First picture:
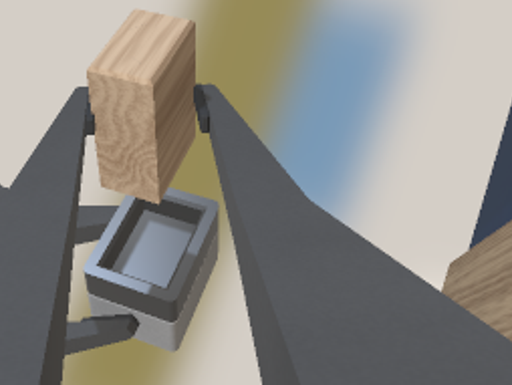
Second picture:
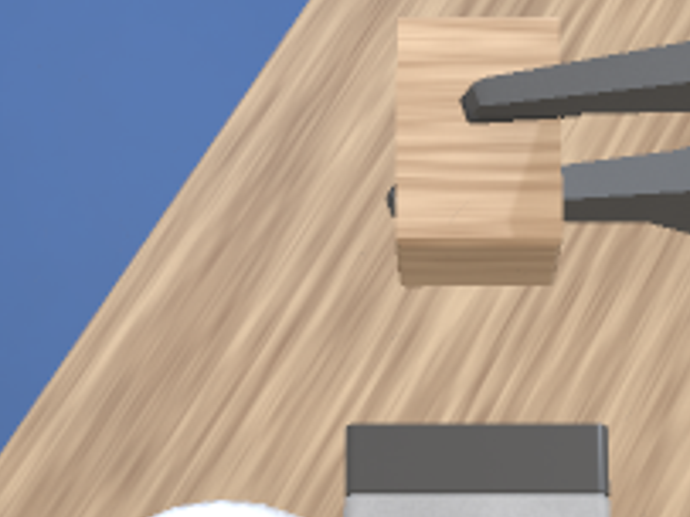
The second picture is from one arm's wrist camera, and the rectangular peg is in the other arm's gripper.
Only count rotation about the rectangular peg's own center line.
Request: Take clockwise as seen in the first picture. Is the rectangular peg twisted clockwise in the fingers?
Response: yes
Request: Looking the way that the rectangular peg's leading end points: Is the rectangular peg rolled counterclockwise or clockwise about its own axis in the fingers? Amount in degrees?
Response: clockwise, 25 degrees
